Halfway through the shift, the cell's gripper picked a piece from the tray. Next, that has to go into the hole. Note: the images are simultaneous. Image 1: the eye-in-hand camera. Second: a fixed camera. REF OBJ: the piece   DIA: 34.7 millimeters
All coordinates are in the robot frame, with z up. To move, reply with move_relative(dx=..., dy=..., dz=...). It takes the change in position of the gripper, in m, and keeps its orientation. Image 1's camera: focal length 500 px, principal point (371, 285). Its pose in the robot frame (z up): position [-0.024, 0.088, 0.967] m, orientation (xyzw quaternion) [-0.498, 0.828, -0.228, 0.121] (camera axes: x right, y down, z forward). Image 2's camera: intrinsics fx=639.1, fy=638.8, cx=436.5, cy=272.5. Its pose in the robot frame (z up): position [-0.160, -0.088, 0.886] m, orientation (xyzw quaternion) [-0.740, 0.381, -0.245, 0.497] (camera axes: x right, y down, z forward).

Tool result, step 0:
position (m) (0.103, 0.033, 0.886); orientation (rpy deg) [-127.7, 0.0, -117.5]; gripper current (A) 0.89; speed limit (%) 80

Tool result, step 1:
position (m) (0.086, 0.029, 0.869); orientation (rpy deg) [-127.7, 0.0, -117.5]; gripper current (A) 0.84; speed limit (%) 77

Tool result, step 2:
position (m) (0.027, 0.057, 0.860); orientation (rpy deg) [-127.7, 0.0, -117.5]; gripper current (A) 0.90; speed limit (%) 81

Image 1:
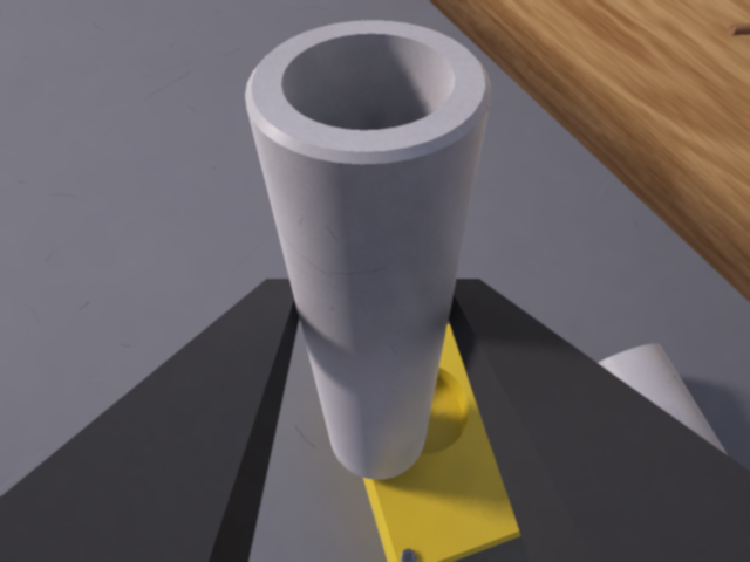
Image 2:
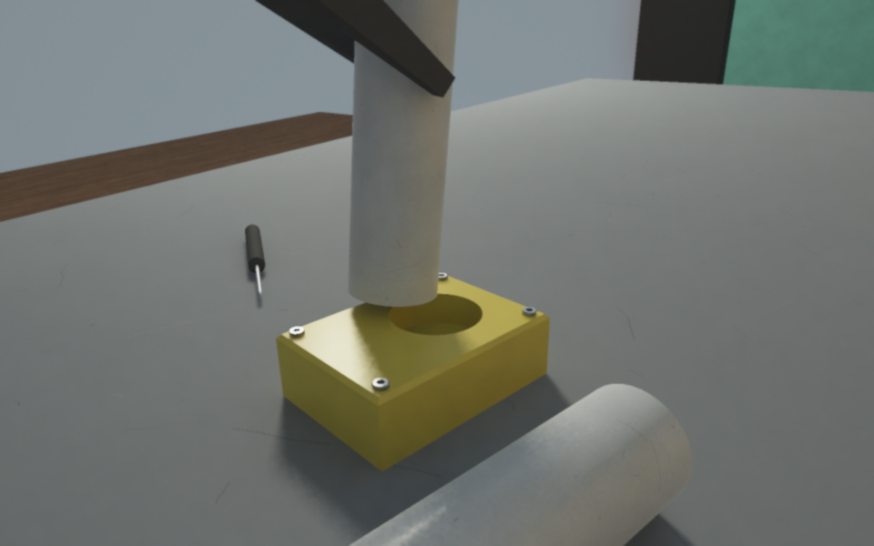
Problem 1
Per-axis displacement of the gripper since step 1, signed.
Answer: (-0.059, 0.028, -0.009)

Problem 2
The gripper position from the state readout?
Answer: (0.027, 0.057, 0.860)
